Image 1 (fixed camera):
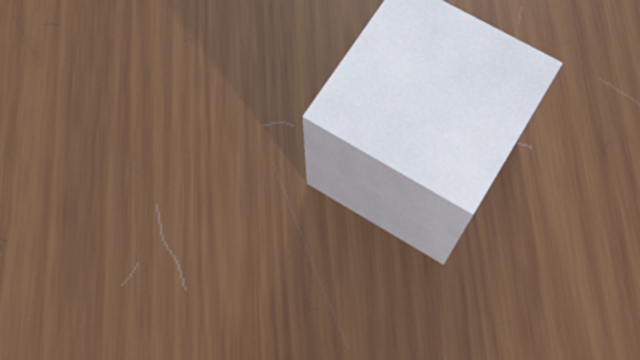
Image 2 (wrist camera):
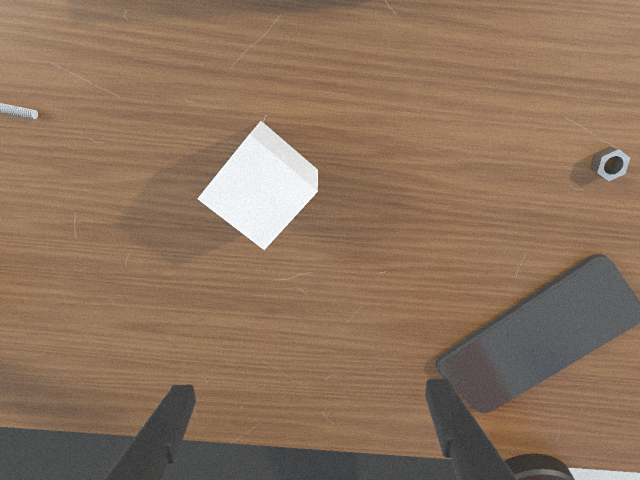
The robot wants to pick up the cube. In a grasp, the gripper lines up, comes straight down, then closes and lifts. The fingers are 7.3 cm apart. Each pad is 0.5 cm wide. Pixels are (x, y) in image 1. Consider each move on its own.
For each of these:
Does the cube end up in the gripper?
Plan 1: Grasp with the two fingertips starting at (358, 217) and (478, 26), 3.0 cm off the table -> Yes
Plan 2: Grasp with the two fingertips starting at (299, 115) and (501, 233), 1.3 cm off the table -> Yes
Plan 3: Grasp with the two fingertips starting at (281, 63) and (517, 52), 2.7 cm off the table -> No
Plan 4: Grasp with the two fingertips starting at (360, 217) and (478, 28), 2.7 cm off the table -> Yes
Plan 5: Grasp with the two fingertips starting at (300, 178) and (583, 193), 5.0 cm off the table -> No
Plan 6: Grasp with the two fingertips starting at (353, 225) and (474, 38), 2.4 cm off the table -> Yes
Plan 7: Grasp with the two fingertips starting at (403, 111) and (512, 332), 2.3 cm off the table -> No
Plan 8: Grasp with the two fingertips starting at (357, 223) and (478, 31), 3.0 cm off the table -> Yes
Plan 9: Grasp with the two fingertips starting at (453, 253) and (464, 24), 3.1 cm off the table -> Yes
